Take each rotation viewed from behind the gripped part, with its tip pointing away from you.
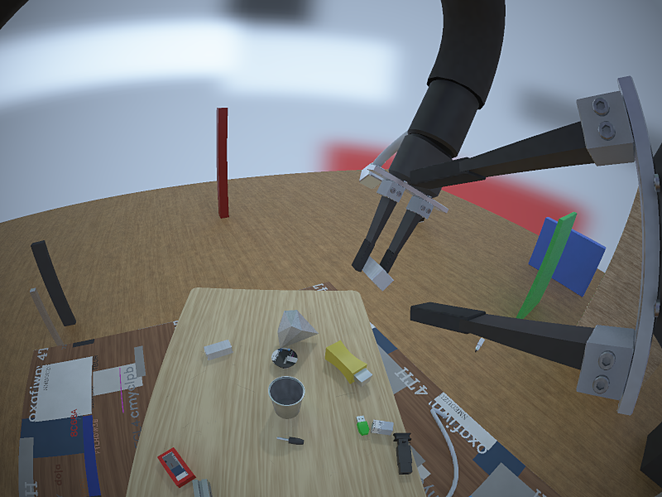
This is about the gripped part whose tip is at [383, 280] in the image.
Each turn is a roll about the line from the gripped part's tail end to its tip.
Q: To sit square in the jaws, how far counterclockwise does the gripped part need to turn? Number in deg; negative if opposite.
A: -21
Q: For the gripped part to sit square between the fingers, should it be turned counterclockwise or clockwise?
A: clockwise
